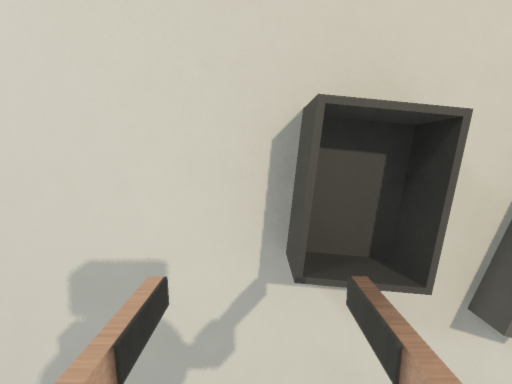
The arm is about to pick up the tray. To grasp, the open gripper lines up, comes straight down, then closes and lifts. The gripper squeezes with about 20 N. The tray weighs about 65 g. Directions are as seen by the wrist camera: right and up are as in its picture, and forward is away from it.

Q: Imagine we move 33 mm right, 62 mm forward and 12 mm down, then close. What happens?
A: A finger hits the tray on the way in.
